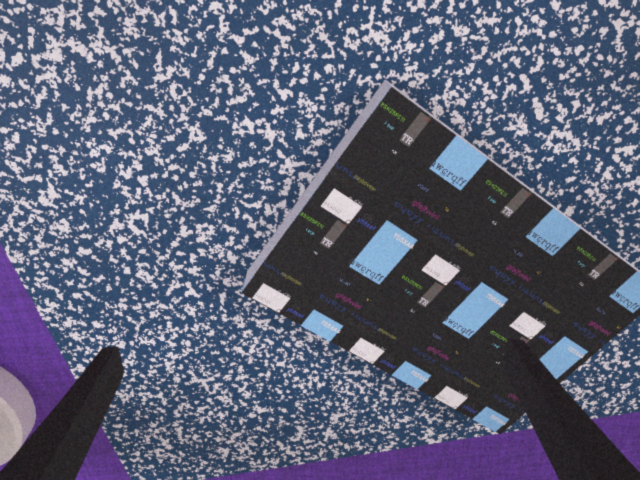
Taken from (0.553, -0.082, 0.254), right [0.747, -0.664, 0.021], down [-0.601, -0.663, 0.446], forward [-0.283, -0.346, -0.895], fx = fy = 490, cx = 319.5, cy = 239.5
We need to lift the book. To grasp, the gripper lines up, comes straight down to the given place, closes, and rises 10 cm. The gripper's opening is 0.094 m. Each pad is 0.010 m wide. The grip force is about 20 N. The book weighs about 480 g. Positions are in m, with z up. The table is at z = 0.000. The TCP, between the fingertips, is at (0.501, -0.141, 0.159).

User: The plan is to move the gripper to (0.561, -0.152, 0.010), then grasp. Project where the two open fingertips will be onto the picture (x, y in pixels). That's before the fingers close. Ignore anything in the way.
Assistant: (320, 103) and (511, 101)

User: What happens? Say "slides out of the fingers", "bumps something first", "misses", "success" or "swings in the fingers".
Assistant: slides out of the fingers
